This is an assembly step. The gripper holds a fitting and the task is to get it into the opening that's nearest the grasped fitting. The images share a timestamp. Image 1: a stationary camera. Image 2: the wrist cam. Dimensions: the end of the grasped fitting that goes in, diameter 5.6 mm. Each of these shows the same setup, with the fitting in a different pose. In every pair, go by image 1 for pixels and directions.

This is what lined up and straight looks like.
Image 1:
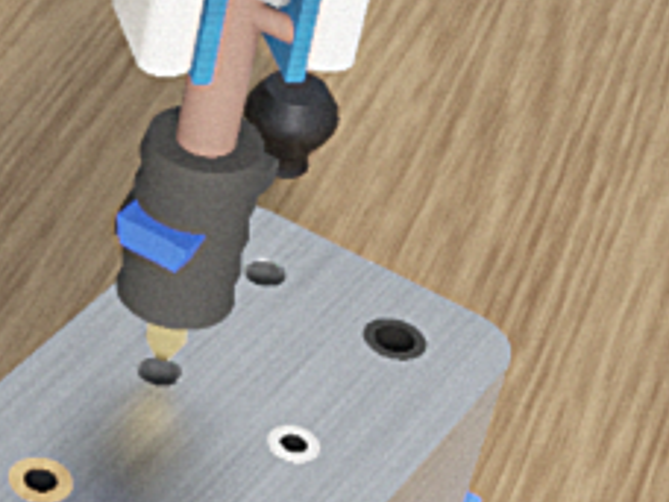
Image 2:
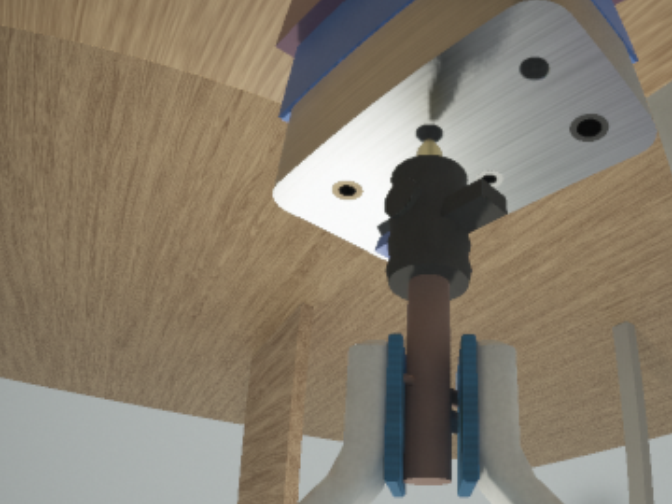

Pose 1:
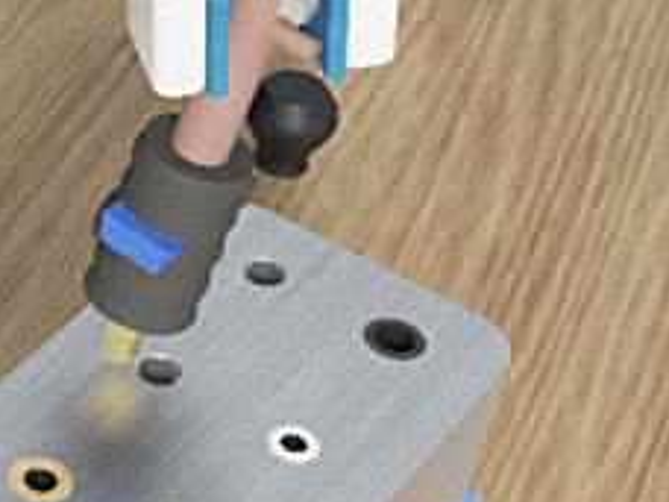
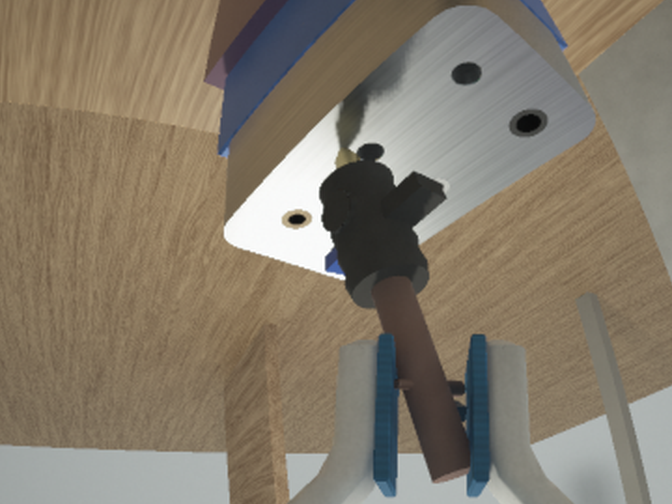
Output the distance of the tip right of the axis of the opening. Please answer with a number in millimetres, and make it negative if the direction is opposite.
-6

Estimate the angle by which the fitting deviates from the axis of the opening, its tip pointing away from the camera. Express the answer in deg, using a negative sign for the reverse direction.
-3

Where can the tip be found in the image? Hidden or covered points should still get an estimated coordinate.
[115, 359]

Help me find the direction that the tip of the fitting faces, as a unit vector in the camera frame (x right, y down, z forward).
[-0.23, 0.78, 0.58]

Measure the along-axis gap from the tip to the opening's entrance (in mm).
0
